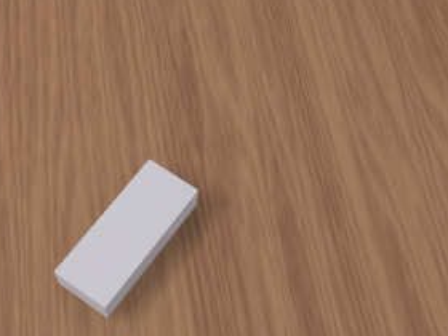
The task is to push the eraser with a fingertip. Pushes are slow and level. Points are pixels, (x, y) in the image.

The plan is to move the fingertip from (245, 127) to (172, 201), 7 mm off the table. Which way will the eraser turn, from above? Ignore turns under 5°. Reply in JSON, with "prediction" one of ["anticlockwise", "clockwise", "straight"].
{"prediction": "straight"}
